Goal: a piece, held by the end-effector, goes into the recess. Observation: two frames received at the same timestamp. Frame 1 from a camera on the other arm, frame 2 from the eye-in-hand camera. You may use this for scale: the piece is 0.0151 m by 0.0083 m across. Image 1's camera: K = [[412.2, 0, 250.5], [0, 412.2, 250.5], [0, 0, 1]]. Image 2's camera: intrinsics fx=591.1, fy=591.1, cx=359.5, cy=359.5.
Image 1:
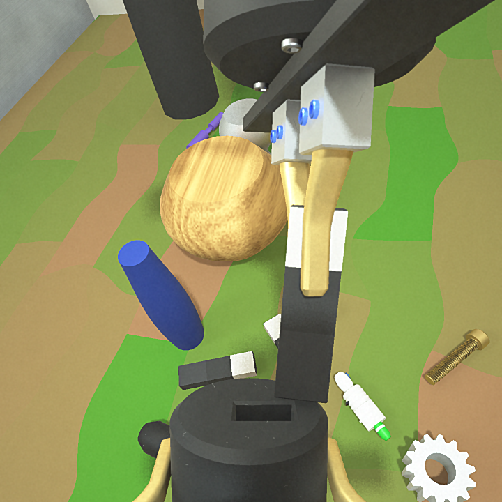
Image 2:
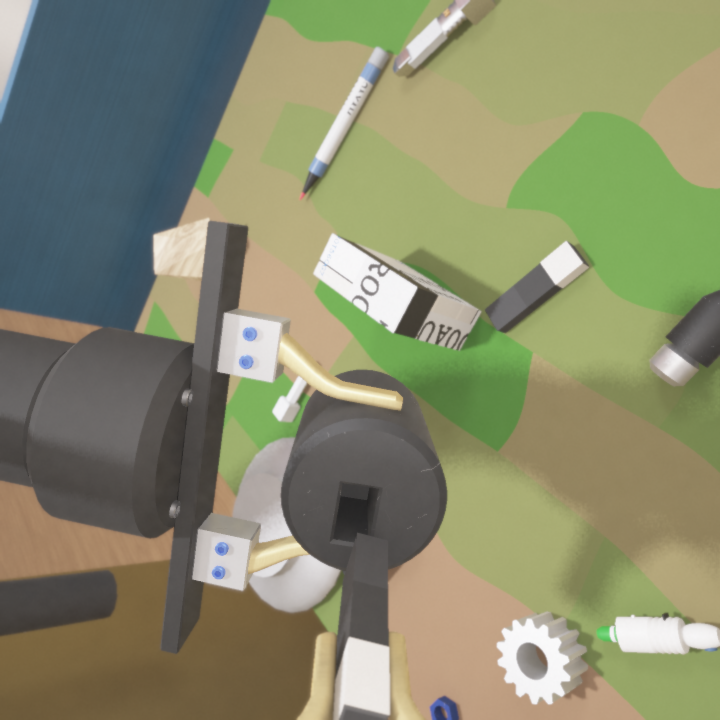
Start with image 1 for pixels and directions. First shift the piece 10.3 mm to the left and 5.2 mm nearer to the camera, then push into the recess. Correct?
Not yet. Tilt the piece's back end 4° to the left, pivoting on its leading end. Roll it 5° anticlockwise, as seen from its back end. Then make that move, and slide it straight in.

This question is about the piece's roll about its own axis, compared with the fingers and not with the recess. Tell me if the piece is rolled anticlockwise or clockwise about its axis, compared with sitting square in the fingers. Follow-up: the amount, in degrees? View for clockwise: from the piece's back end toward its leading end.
Clockwise, 15°
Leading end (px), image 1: [300, 394]
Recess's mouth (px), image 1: [264, 410]
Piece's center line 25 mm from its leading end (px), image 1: [308, 312]
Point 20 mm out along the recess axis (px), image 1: [264, 342]
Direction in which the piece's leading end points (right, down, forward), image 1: [-0.07, 0.99, 0.15]
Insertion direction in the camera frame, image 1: [0.00, 0.99, 0.12]
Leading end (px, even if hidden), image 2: [365, 559]
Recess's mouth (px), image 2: [355, 515]
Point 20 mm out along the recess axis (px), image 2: [355, 555]
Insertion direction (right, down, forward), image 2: [0.00, -0.21, 0.98]
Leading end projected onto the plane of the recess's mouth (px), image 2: [365, 553]
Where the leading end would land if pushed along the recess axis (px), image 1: [299, 403]

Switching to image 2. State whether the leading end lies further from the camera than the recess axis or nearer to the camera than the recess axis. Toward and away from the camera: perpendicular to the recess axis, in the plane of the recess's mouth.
Further

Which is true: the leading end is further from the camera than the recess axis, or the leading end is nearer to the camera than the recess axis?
Further
